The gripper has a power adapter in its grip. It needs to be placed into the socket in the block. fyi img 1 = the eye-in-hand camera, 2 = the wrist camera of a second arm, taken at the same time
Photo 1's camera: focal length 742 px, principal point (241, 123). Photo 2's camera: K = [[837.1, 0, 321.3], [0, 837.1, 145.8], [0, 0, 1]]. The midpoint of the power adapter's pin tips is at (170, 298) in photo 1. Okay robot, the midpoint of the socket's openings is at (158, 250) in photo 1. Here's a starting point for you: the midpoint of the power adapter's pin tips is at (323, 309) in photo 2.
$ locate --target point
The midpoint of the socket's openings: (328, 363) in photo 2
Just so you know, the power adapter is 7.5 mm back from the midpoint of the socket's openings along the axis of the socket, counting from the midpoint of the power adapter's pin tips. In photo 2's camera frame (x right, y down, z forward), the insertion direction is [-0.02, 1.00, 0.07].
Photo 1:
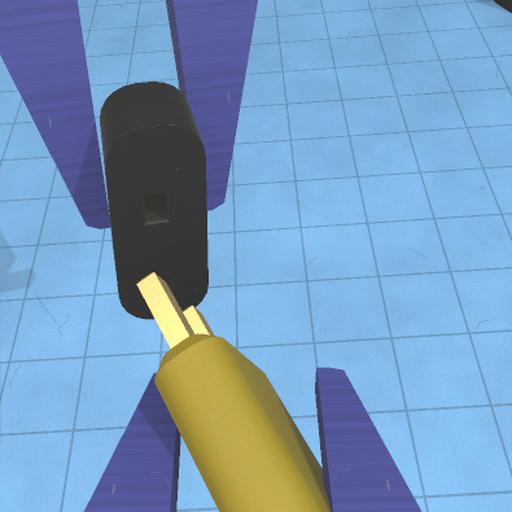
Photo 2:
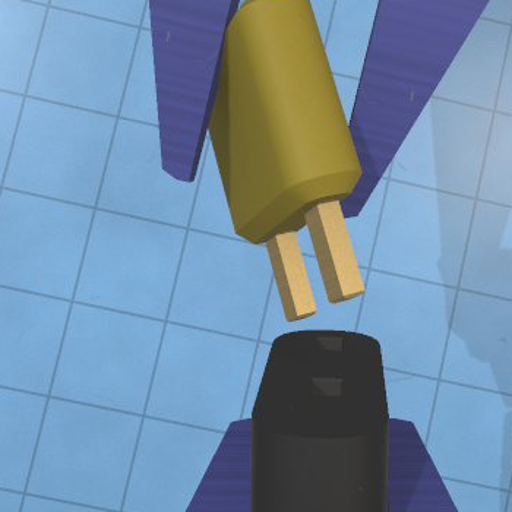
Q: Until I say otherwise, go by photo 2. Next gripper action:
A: Tilt the power adapter's tail end 17 degrees to the right and 18 degrees nearer to the camera, pivoting on its leading end. Twist it 26 degrees clockwise, as seen from its tail end. Move the power adapter 1.0 mm to the right and 6.6 mm nearer to the camera. Then guide it straight in.
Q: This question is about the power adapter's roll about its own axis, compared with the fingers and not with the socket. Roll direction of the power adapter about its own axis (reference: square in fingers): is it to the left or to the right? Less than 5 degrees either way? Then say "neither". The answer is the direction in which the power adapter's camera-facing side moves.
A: Right
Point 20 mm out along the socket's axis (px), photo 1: (172, 318)
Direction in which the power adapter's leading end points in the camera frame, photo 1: [-0.49, -0.66, 0.56]
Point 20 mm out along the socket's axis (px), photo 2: (330, 246)
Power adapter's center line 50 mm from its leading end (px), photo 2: (251, 52)
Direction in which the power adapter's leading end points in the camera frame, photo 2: [0.27, 0.93, -0.23]
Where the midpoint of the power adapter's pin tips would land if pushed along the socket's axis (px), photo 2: (322, 350)
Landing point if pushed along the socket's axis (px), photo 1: (165, 274)
